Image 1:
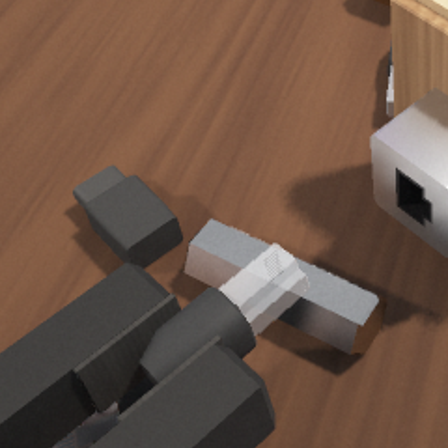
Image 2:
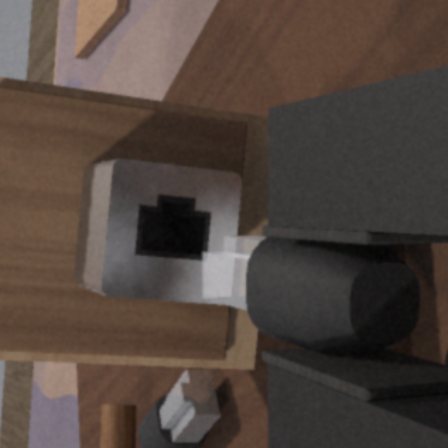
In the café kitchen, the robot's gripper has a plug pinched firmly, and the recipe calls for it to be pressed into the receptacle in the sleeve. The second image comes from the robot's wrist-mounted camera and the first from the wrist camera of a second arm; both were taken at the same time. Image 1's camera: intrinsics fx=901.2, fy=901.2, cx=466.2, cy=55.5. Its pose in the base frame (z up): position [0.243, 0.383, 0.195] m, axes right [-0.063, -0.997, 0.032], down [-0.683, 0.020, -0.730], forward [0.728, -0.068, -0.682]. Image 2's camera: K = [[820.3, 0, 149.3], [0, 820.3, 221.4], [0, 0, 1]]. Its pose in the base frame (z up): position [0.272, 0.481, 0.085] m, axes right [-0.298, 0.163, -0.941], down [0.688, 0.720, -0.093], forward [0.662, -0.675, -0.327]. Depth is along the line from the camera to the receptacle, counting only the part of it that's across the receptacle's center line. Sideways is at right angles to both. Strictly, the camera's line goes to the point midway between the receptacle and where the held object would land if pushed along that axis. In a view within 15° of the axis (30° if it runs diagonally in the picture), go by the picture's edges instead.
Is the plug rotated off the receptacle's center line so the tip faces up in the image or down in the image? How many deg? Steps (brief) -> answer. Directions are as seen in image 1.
Tip at (291, 267)
30 mm back along its center line: (172, 368)
If it were straight, that would be at (171, 365)
The difference has a component of 2.0 px down in the image
At about 5.22 px/mm, that's 2.0 / 5.22 = 0.4 mm
Its back end leans asin(0.4 / 30) = 1° that way, so its tip points up in the image
Final answer: Up, 1 deg
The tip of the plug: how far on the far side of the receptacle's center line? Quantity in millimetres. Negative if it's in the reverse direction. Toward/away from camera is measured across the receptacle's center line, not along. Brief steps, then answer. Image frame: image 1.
Image 1: tip at (291, 267), receptacle at (410, 197)
Image 2: tip at (238, 273), receptacle at (173, 233)
Let g be the gap along the axis, d the offset away from image 1's camera, and s the offset downward in image 1
s ≈ -4.9 mm
In image 1 it looks 28.2 mm out along the axis: 0.9 g + 0.44 d + 0.01 s = 28.2
In image 2 it looks 9.9 mm out along the axis: 0.36 g + 0.81 d + 0.46 s = 9.9
Solving: g = 30.7 mm, d = 1.3 mm
Final answer: 1.3
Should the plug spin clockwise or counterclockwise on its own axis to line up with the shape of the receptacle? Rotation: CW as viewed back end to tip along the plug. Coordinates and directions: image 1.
Clockwise
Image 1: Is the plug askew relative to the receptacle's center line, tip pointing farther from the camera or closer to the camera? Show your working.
Tip at (291, 267)
30 mm back along its center line: (172, 368)
If it were straight, that would be at (171, 365)
The difference has a component of 1.3 px farther from the camera
At about 0.92 px/mm, that's 1.3 / 0.92 = 1.4 mm
Its back end leans asin(1.4 / 30) = 3° that way, so its tip points closer to the camera
Final answer: Closer
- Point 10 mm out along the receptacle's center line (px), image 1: (379, 224)
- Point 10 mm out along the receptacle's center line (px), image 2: (194, 235)
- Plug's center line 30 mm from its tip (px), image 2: (363, 298)
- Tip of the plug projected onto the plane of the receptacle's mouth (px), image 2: (165, 260)
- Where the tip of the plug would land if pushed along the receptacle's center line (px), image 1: (394, 182)
